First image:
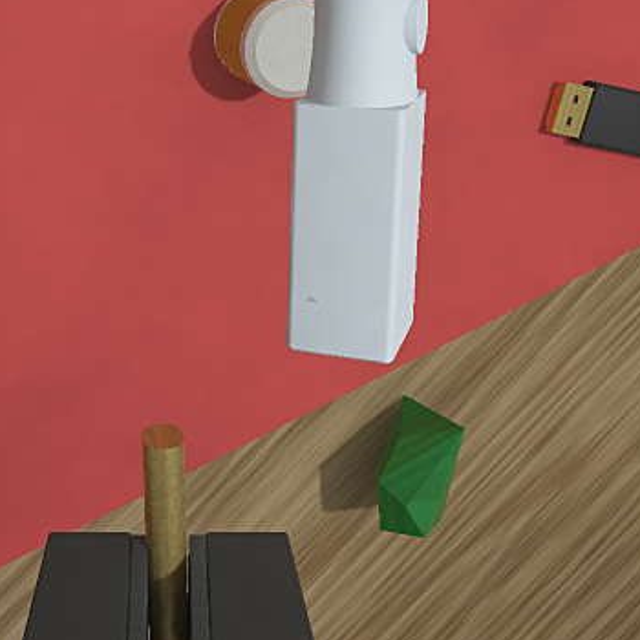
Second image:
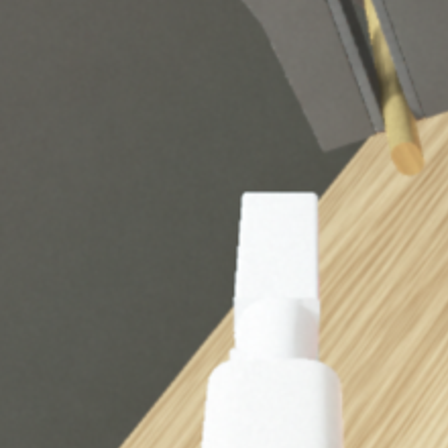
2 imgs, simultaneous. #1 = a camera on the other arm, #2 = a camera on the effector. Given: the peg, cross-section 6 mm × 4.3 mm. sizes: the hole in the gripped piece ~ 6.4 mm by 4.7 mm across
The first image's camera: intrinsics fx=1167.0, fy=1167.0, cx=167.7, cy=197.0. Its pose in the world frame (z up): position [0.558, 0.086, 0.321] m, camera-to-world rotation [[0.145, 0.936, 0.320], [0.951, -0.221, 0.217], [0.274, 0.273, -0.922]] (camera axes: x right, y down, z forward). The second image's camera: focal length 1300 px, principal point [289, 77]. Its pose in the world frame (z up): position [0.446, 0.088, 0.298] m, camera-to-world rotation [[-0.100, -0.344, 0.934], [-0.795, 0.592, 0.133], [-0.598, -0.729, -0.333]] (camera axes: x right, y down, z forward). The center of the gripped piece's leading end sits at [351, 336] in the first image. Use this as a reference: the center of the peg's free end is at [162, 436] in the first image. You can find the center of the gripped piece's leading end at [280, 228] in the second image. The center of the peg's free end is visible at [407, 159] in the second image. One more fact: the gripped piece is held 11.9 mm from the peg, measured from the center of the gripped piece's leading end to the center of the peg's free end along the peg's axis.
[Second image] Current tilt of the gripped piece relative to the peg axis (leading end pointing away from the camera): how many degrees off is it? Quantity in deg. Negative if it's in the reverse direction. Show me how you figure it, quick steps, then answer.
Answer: If it were straight, the gripped piece would be seen about 33° from end-on
It's seen about 33° from end-on
Its rear end leans 33 - 33 = 0°
Answer: 0

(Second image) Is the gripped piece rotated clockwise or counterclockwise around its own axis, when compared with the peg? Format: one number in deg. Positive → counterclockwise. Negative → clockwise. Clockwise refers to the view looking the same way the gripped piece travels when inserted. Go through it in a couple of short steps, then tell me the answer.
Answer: Across its leading end, its midline runs from [244, 228] to [317, 229]
Matched to the peg, that would run from [248, 242] to [313, 214]
So it's rolled about 29° clockwise
Answer: -29

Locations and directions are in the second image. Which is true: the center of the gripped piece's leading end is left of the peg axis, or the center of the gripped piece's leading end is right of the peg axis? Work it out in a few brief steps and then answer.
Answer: Leading end at [280, 228], peg at [407, 159]
Gap along the axis ≈ 11.9 mm
Pushed straight on, it lands at [280, 185]
Its miss has a component of 129.7 px left
Scale that way ≈ 6.66 px/mm
Offset = 129.7 / 6.66 = 19.5 mm
Answer: Left

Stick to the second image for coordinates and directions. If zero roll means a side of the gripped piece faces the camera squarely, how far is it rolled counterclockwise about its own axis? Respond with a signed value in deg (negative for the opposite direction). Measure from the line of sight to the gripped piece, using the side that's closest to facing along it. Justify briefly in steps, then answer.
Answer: Across its leading end, its midline runs from [244, 228] to [317, 229]
Square to the camera, that would run from [244, 227] to [317, 229]
So it's rolled about 1° counterclockwise
Answer: 1

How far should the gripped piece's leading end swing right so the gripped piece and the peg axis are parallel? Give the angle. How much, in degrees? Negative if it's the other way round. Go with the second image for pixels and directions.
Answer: -1

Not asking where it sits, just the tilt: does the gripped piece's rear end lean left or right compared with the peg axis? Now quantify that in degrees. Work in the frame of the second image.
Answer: Left, 1 degree

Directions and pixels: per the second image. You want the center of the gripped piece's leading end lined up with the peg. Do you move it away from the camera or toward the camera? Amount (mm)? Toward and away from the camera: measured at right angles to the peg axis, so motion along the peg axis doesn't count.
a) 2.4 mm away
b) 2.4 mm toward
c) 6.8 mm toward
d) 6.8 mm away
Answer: b

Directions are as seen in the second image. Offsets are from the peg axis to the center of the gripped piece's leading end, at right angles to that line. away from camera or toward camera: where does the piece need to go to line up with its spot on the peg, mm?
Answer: toward camera, 2.4 mm

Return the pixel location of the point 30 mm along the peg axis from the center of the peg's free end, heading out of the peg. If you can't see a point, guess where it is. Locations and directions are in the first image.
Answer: [154, 161]

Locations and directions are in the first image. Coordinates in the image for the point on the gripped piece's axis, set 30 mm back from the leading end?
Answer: [364, 39]

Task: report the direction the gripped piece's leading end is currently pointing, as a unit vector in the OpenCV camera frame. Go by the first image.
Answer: [0.00, 0.97, 0.26]

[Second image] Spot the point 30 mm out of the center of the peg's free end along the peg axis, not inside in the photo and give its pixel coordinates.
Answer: [429, 274]

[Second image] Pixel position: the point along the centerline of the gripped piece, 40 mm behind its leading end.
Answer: [274, 420]

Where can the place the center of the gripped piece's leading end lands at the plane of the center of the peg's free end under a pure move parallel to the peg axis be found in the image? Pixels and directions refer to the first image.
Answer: [349, 443]
